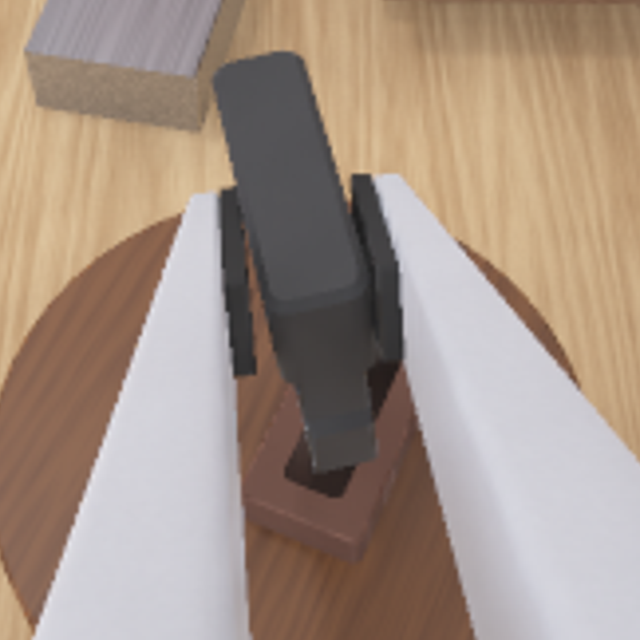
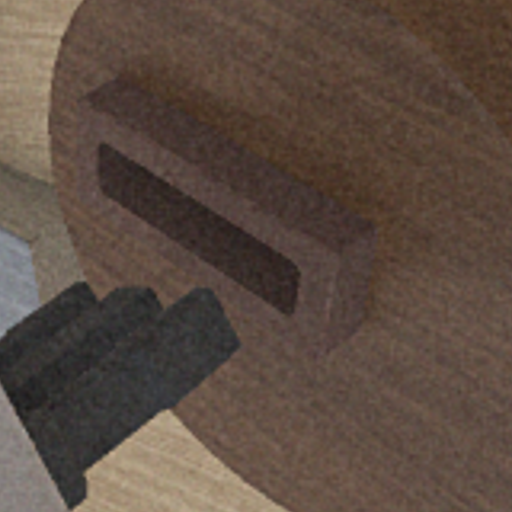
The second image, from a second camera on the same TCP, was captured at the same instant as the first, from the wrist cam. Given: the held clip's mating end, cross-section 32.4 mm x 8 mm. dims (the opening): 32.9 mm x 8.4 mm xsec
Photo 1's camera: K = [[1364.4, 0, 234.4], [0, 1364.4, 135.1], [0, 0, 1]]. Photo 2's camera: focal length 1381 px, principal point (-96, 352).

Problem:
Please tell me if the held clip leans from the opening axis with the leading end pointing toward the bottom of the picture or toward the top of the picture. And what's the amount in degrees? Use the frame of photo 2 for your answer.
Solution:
up, 4°
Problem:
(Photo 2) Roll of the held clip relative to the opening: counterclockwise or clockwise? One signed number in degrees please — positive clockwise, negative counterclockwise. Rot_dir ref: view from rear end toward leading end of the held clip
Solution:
-35
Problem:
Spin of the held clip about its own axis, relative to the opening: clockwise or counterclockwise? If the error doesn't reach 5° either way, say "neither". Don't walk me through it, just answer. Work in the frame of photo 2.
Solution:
counterclockwise
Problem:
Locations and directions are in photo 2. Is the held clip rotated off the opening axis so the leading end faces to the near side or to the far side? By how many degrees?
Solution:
near side, 5°
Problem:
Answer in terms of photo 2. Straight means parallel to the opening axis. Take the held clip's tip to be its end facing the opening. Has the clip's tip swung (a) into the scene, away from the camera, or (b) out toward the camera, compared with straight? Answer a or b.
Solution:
b
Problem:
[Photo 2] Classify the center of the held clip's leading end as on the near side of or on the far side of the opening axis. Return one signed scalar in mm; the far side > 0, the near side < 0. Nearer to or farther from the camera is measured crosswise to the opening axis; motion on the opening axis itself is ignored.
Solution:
-0.6
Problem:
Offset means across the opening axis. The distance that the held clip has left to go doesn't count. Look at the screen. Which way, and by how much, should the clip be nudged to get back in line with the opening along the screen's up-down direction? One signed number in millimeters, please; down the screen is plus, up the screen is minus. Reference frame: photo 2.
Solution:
-6.1 mm
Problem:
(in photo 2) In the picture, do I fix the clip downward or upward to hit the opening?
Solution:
Fix it upward in the picture.
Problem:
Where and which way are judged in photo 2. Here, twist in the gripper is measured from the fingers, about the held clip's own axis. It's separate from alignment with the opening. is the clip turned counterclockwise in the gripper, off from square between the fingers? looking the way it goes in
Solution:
yes
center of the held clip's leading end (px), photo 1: (321, 366)
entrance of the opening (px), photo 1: (357, 385)
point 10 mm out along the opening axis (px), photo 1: (359, 347)
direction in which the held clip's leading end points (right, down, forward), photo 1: [0.15, 0.66, 0.73]
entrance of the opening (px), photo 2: (191, 225)
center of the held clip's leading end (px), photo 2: (152, 312)
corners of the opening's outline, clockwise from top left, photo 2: (98, 138), (301, 266), (293, 320), (97, 190)
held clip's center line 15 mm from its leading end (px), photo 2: (57, 385)
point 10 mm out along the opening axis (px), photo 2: (131, 264)
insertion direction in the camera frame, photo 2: [0.79, -0.49, 0.37]
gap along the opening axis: 11.6 mm
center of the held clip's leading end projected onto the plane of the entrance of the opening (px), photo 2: (222, 265)
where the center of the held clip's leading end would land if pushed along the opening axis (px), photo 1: (321, 409)
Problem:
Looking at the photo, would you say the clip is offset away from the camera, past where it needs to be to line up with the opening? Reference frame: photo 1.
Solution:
No
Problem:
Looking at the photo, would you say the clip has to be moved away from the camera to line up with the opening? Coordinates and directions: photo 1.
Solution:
Yes
